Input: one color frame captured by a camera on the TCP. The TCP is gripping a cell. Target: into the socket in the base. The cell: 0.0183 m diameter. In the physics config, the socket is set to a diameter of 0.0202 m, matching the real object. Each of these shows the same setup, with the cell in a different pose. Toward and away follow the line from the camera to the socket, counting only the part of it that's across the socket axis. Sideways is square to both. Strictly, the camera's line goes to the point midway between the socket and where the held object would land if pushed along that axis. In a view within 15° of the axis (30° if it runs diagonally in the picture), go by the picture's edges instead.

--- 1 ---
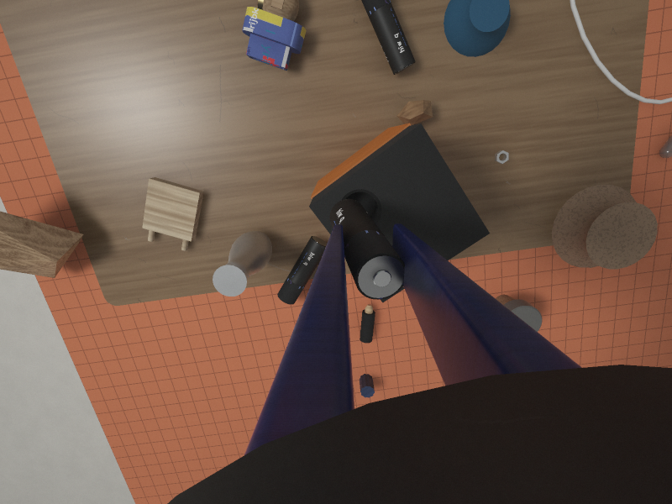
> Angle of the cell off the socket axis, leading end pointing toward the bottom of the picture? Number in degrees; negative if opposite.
-7
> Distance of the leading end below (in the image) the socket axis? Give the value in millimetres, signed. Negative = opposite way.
0
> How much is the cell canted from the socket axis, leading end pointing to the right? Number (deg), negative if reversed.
-9
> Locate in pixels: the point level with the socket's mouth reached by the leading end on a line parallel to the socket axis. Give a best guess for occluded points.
(346, 211)
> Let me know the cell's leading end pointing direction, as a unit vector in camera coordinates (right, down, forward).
[-0.15, -0.41, 0.90]

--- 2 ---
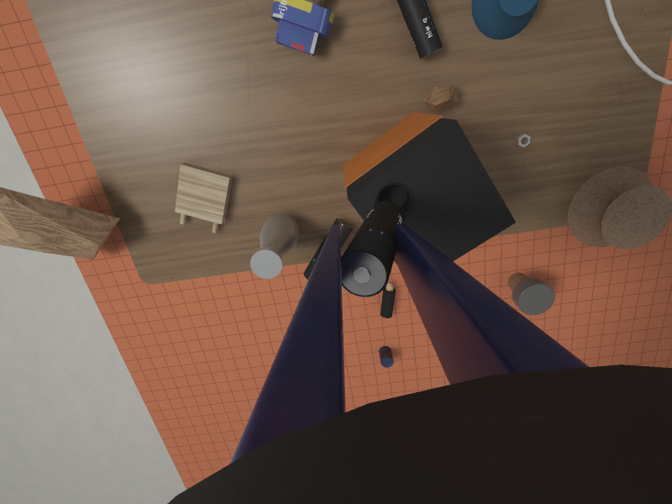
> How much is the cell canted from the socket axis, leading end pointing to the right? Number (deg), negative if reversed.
13
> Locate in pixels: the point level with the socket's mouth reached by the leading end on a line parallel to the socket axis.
(380, 203)
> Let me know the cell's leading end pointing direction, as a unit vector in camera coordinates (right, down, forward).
[0.26, -0.37, 0.89]

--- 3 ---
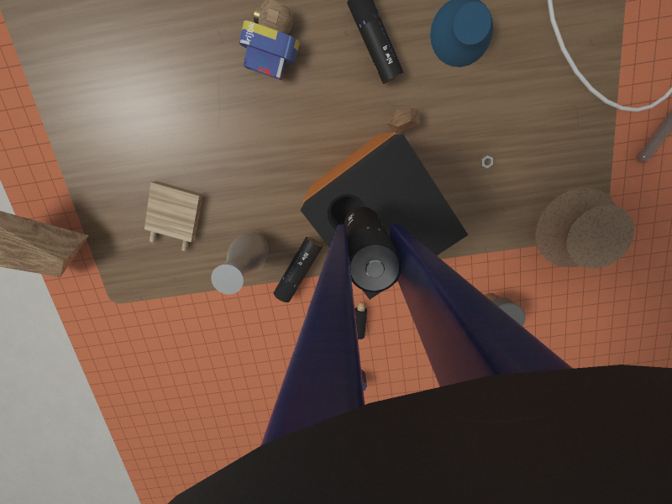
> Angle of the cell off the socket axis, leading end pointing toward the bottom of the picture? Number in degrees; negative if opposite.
0
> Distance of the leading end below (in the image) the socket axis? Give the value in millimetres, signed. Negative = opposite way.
0
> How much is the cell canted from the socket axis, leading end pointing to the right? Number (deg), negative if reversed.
0
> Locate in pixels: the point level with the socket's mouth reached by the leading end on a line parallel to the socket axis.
(358, 213)
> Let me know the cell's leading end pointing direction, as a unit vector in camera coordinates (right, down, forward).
[0.00, -0.30, 0.95]

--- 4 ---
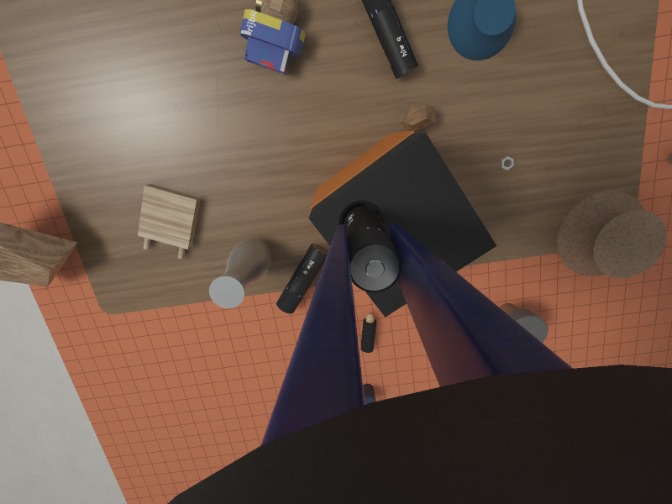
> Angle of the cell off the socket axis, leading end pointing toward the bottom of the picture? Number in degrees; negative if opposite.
0
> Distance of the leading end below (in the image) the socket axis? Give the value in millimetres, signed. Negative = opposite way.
0
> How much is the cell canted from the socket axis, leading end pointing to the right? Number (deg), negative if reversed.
0
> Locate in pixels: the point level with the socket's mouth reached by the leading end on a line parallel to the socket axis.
(361, 222)
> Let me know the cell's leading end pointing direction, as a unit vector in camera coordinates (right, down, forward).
[0.00, -0.30, 0.95]

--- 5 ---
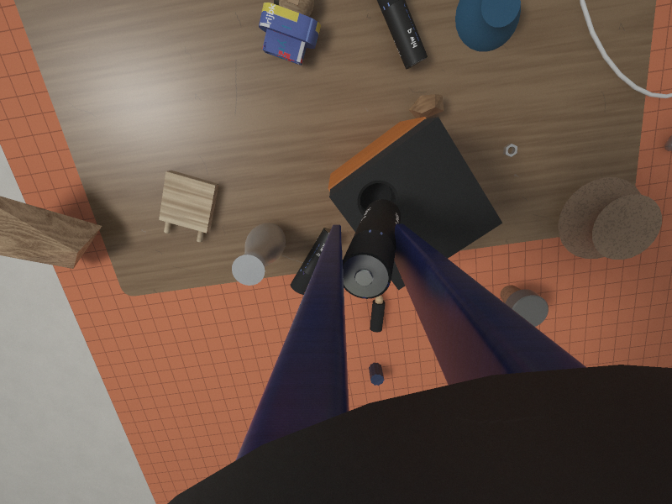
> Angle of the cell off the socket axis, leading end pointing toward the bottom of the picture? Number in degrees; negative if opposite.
-6
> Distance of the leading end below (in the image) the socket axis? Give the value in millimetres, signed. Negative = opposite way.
4
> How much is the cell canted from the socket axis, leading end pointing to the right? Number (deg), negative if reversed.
12
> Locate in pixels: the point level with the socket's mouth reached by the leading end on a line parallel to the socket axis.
(377, 207)
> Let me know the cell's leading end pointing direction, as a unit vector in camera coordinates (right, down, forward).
[0.21, -0.40, 0.89]

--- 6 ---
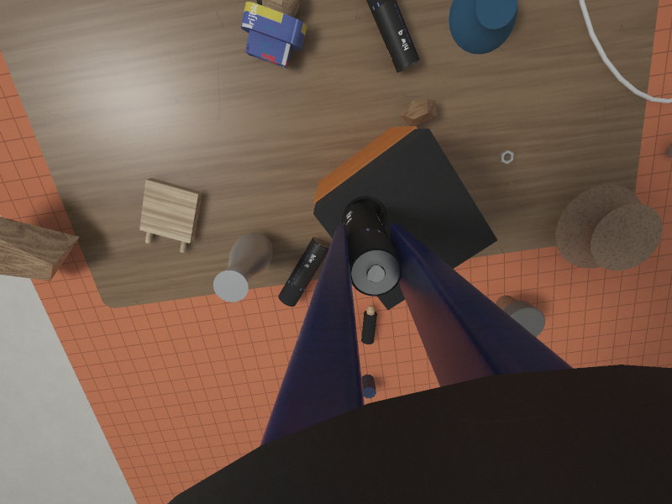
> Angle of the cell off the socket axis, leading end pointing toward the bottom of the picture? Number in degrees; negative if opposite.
-2
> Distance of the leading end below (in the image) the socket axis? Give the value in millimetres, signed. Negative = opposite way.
0
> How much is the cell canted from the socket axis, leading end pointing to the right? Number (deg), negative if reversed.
-1
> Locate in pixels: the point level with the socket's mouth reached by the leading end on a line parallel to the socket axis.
(358, 217)
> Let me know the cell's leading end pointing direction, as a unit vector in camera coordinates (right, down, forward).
[-0.02, -0.35, 0.93]
